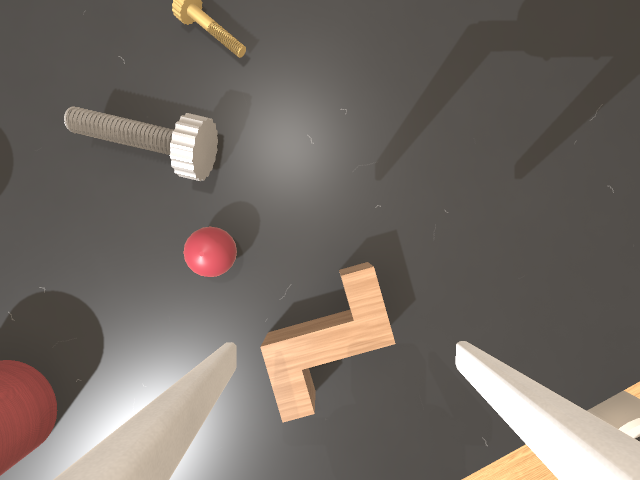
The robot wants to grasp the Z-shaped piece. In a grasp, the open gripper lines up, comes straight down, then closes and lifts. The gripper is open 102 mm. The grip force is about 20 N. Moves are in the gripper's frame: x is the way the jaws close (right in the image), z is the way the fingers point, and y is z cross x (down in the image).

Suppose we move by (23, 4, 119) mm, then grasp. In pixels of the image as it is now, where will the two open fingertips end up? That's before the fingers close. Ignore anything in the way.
(302, 305) and (426, 305)

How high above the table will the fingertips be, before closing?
10 mm

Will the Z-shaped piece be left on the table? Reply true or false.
false
